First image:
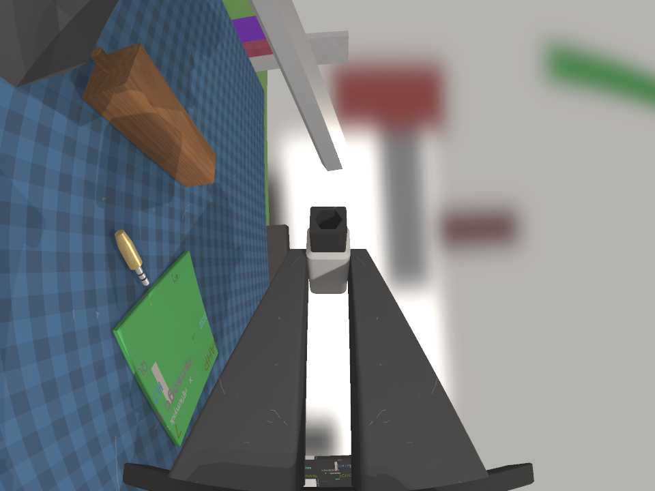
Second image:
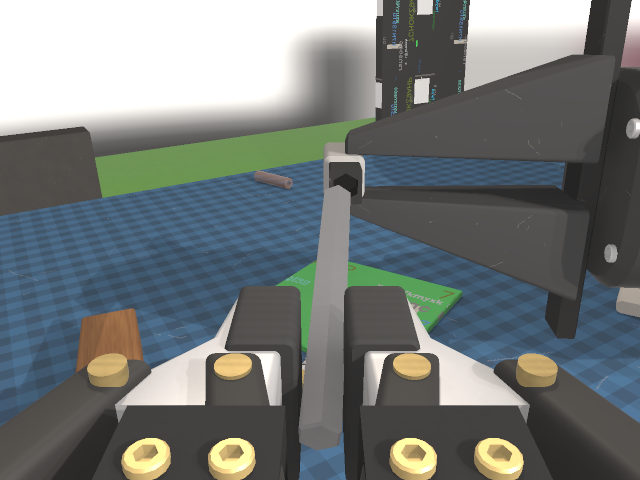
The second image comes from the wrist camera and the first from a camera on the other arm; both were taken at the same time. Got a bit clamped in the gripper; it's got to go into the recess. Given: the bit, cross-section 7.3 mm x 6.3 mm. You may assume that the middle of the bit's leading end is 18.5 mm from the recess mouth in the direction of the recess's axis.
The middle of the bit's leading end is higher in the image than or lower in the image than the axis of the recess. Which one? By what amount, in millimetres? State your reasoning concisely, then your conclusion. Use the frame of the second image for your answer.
Leading end at [336, 196], recess at [345, 186]
Gap along the axis ≈ 18.5 mm
Pushed straight in, it lands at [335, 179]
Its miss has a component of 7.3 px toward the top of the picture
Scale that way ≈ 3.53 px/mm
Offset = 7.3 / 3.53 = 2.1 mm
Answer: Higher, 2.1 mm

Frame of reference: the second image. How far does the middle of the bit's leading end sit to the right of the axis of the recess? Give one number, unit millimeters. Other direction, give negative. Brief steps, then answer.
Leading end at [336, 196], recess at [345, 186]
Gap along the axis ≈ 18.5 mm
Pushed straight in, it lands at [335, 179]
Its miss has a component of 10.5 px to the left
Scale that way ≈ 3.61 px/mm
Offset = 10.5 / 3.61 = 2.9 mm
Answer: -2.9

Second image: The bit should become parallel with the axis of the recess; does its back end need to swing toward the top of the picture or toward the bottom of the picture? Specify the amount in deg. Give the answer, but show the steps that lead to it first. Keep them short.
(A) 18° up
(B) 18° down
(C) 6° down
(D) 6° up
Leading end at [336, 196]
50 mm back along its center line: [325, 352]
If it were straight, that would be at [344, 277]
The difference has a component of 82.3 px toward the bottom of the picture
At about 5.45 px/mm, that's 82.3 / 5.45 = 15.1 mm
Its back end leans asin(15.1 / 50) = 18° that way, so its leading end points toward the top of the picture
Answer: A

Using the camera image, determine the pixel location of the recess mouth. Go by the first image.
[328, 219]

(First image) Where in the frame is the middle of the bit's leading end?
[337, 162]

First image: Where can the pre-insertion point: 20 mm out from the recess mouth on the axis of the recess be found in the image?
[328, 166]

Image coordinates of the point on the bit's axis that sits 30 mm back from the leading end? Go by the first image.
[290, 47]

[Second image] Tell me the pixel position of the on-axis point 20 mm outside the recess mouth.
[348, 206]

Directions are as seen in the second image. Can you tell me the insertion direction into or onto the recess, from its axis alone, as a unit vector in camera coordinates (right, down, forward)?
[0.00, -0.33, 0.95]

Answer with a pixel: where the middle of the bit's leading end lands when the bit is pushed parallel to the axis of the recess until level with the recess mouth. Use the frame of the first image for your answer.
[335, 211]

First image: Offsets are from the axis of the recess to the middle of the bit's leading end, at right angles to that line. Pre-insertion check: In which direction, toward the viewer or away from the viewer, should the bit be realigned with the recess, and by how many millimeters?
Toward the viewer, 2.9 mm

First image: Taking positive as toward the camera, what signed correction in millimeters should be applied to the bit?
+2.9 mm

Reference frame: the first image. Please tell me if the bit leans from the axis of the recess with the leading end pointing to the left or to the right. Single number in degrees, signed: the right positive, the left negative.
18
